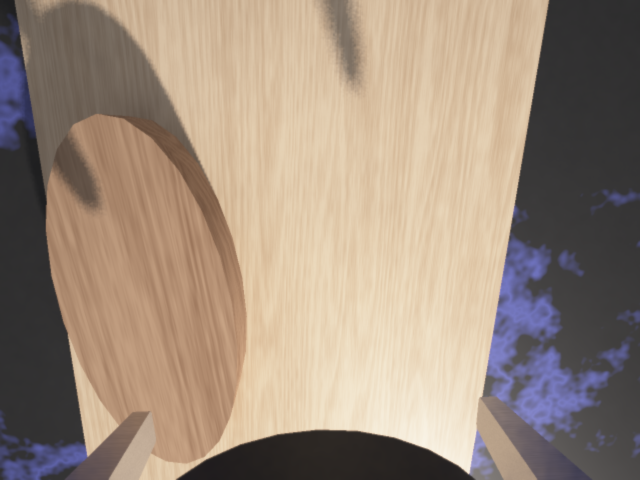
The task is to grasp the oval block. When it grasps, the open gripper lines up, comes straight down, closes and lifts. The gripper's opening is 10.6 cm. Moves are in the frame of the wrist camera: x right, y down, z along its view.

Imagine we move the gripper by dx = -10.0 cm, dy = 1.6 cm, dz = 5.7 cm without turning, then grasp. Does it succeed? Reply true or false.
false

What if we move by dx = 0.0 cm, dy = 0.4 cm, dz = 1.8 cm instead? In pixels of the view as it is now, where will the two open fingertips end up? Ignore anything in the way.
(174, 412) and (457, 400)
